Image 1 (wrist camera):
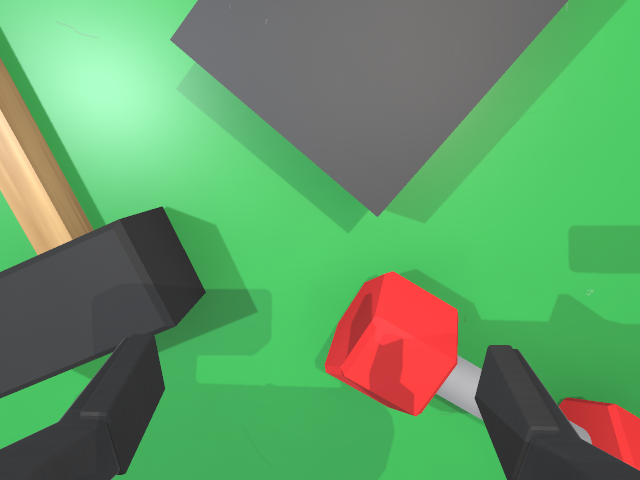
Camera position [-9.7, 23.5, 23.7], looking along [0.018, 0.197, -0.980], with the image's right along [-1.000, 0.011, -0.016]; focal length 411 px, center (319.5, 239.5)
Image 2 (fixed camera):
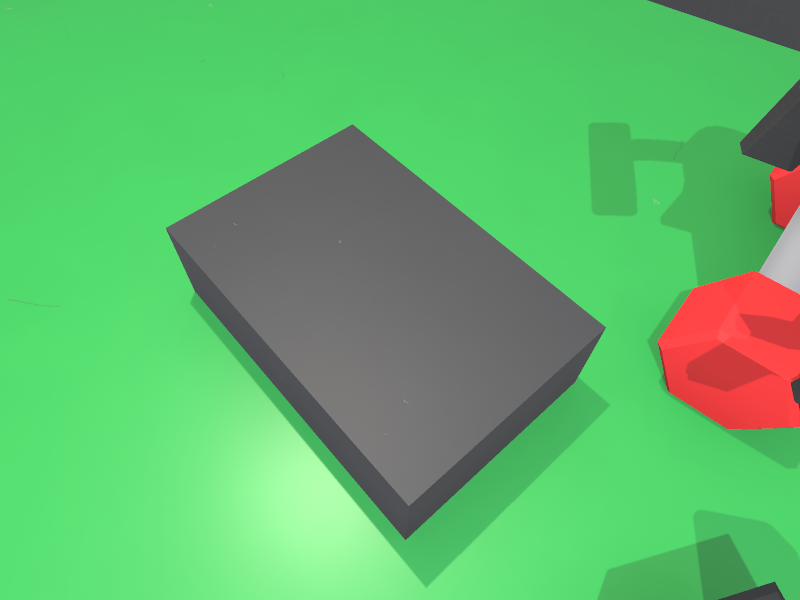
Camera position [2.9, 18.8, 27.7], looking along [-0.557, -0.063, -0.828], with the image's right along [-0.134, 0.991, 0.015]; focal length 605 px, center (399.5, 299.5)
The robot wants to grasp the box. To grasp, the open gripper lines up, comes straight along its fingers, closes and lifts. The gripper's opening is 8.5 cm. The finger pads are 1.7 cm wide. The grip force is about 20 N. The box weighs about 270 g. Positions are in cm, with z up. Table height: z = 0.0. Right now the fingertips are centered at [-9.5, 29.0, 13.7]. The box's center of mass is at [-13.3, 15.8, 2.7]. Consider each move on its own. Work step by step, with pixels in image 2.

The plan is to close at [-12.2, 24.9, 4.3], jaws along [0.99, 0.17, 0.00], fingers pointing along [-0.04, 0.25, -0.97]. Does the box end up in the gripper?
Open fingertips: [552, 258] and [588, 420]
Their height above the table: 4.3 cm
Way in: clear.
The fingers overlap it by 1.3 cm from their tips.
They meet a corner or a slope.
That's too steep for friction to hold.
Answer: No.

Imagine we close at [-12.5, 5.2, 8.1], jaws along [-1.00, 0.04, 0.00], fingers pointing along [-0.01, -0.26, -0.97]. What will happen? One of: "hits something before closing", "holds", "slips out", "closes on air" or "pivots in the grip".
Open fingertips: [76, 303] and [162, 153]
Their height above the table: 8.1 cm
Way in: clear.
Between the pads: nothing. They close 10.0 cm to the side of it.
Answer: closes on air
